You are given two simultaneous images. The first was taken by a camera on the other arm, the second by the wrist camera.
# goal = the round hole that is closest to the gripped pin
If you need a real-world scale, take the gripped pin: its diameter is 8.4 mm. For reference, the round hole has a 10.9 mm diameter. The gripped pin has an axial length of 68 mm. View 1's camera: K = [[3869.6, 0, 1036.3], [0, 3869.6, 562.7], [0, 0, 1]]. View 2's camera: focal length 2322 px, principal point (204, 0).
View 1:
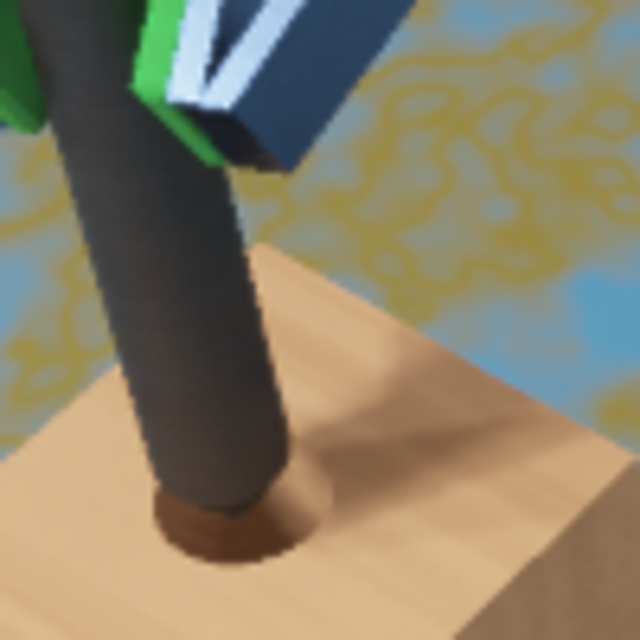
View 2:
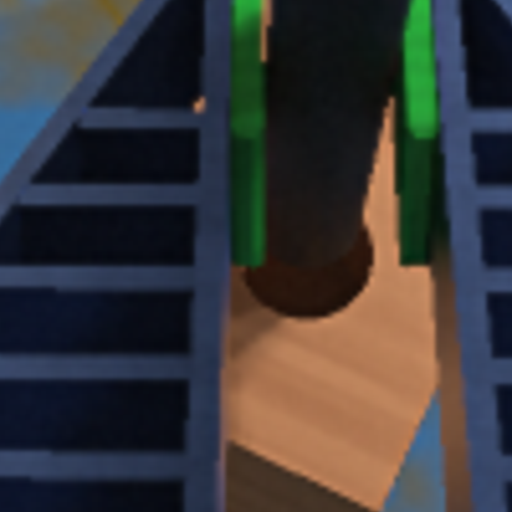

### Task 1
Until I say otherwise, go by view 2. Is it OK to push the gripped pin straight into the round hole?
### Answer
Not yet. Move the gripped pin 1 mm nearer to the camera. Then slide it straight in.
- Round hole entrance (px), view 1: (243, 495)
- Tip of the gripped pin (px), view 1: (235, 506)
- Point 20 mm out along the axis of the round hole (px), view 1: (183, 267)
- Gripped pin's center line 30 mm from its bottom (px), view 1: (140, 150)
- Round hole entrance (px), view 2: (305, 253)
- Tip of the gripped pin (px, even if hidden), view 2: (304, 234)
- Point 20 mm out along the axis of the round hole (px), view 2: (317, 179)
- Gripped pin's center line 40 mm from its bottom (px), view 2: (330, 63)
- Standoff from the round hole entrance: 1 mm
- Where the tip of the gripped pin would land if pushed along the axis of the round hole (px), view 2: (304, 236)
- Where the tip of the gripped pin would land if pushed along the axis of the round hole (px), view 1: (237, 514)
